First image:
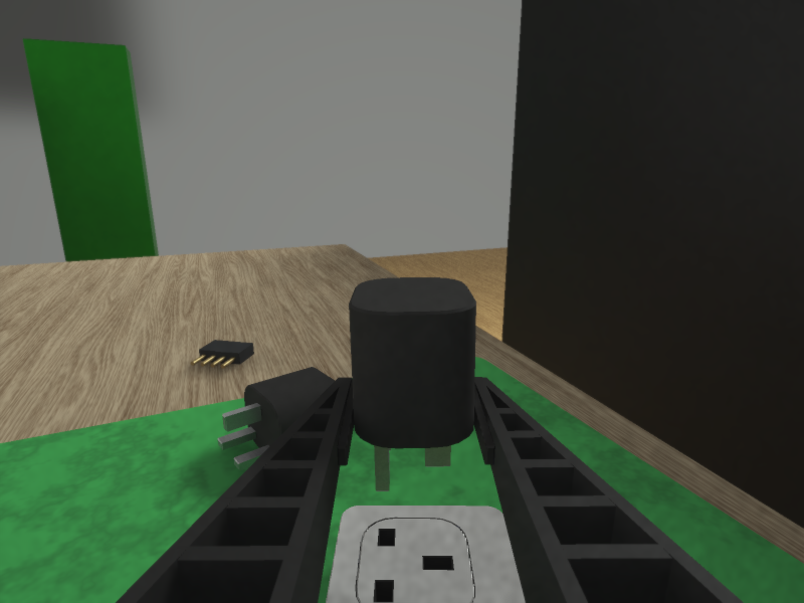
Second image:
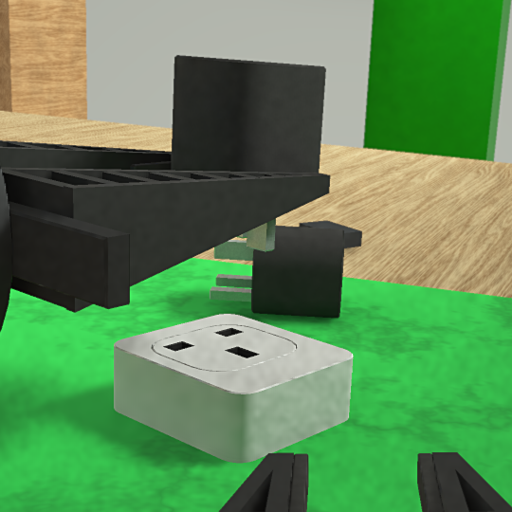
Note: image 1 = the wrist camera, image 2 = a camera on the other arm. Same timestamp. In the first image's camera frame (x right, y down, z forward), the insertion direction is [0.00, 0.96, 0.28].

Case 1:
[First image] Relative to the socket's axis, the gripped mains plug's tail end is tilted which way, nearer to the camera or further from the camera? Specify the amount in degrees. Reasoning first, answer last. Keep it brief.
Bottom at (414,464)
50 mm back along its center line: (411,312)
If it were straight, that would be at (415,314)
The difference has a component of 1.9 px further from the camera
At about 1.05 px/mm, that's 1.9 / 1.05 = 1.8 mm
Its tail end leans asin(1.8 / 50) = 2° that way, so its bottom points nearer to the camera
Final answer: Further, 2°
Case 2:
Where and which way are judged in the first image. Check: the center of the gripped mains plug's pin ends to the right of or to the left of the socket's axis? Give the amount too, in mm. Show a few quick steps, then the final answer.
Bottom at (414,464), socket at (414,562)
Gap along the axis ≈ 32.0 mm
Pushed straight in, it lands at (413,547)
Its miss has a component of 1.4 px to the left
Scale that way ≈ 3.04 px/mm
Offset = 1.4 / 3.04 = 0.5 mm
Final answer: Left, 0.5 mm
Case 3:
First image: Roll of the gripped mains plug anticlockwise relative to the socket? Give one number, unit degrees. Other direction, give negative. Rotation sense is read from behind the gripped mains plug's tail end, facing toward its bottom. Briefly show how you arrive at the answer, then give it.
Across its bottom, its midline runs from (377,465) to (450,463)
Matched to the socket, that would run from (377,464) to (450,464)
So it's rolled about 1° anticlockwise
Final answer: 1
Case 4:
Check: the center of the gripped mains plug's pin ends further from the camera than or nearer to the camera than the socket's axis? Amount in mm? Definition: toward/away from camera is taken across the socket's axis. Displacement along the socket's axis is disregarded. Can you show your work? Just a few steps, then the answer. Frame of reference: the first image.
The first image: bottom at (414,464), socket at (414,562)
The second image: bottom at (242,245), socket at (225,346)
Let g be the gap along the axis, d the offset away from the first image's camera, and s the offset to the right in the first image
s ≈ -0.4 mm
In the first image it looks 27.6 mm out along the axis: 0.72 g + 0.69 d = 27.6
In the second image it looks 4.4 mm across the axis (right is positive): 0.72 d + 0.69 s = 4.4
Solving: g = 32.1 mm, d = 6.5 mm
Final answer: Further, 6.5 mm
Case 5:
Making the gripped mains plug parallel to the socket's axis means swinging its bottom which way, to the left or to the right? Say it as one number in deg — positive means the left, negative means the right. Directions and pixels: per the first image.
1
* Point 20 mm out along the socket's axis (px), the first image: (415,510)
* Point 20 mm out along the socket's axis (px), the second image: (227,285)
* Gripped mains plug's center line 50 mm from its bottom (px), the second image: (250,81)
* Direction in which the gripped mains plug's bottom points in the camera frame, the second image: [-0.07, 0.97, 0.24]
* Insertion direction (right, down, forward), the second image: [-0.06, 0.96, 0.28]
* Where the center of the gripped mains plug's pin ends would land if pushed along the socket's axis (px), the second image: (239,341)
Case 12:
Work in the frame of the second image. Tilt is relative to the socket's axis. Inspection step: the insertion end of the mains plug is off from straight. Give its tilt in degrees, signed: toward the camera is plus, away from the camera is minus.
2°
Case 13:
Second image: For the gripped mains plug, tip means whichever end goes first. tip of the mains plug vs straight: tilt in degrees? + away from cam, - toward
-2°
